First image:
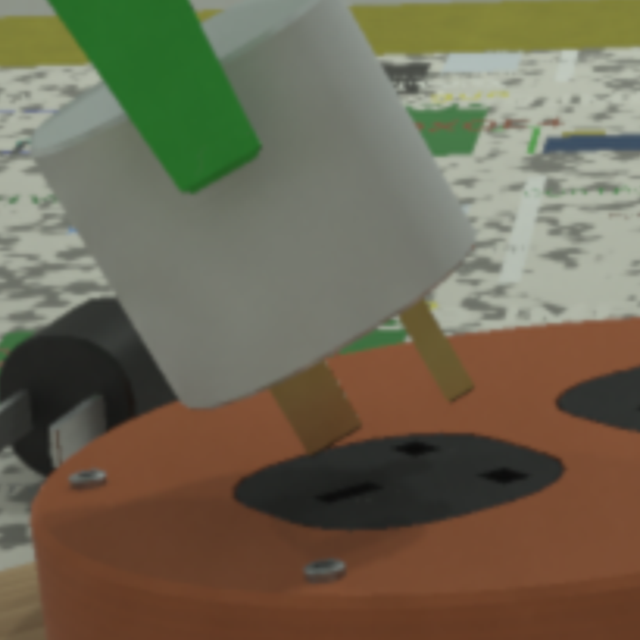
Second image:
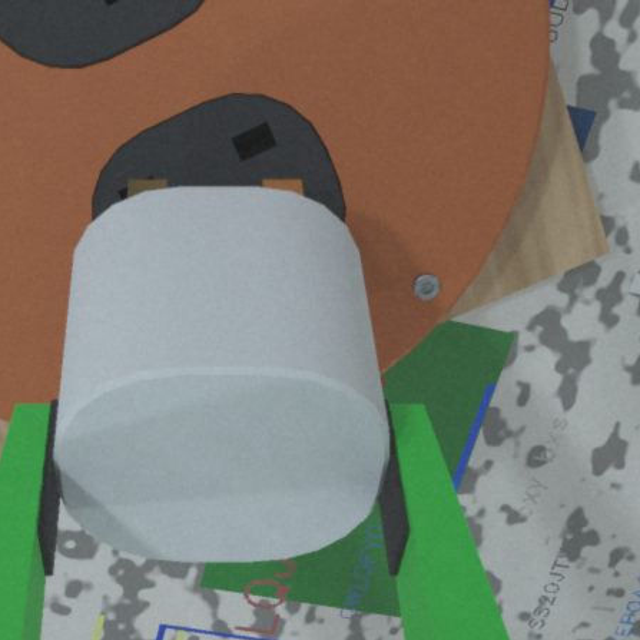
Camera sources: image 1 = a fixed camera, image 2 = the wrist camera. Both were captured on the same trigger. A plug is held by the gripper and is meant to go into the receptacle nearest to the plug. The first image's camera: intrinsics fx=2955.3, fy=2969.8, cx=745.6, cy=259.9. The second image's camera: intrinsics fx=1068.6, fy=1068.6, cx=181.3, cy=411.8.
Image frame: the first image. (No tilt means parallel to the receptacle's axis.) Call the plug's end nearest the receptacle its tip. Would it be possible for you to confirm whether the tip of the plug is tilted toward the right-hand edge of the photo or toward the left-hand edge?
It is tilted toward the right-hand edge.

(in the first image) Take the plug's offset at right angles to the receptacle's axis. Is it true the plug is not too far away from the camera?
No

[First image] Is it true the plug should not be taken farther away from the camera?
Yes

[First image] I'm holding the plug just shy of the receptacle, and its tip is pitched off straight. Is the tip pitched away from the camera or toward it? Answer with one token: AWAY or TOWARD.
AWAY

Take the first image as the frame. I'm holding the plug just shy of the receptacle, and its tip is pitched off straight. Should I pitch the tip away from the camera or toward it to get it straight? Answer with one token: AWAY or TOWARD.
TOWARD
